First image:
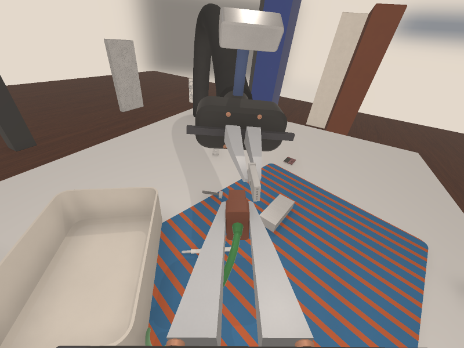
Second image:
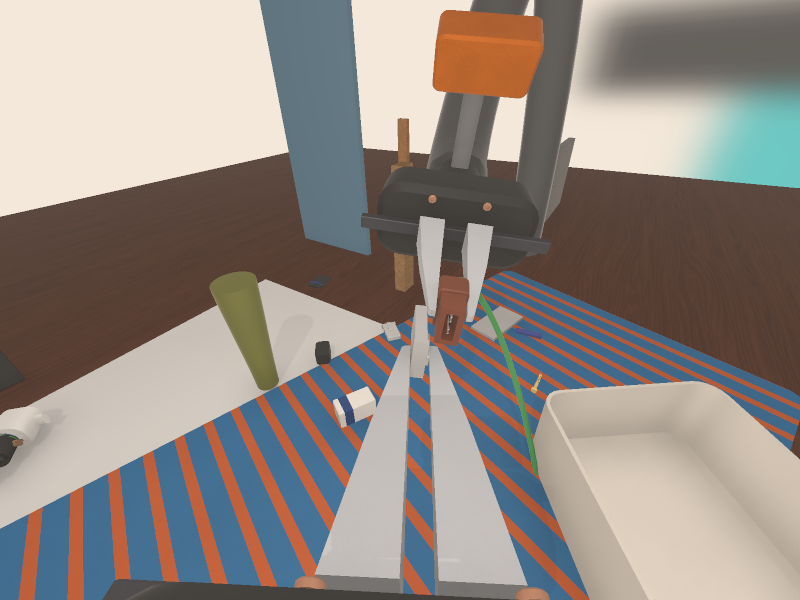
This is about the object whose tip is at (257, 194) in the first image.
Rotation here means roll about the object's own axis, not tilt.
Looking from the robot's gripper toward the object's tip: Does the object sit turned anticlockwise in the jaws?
No
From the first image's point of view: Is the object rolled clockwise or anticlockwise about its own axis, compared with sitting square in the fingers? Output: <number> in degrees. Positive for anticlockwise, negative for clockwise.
8
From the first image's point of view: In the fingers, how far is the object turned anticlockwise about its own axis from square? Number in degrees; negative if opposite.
8
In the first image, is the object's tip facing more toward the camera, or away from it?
Toward
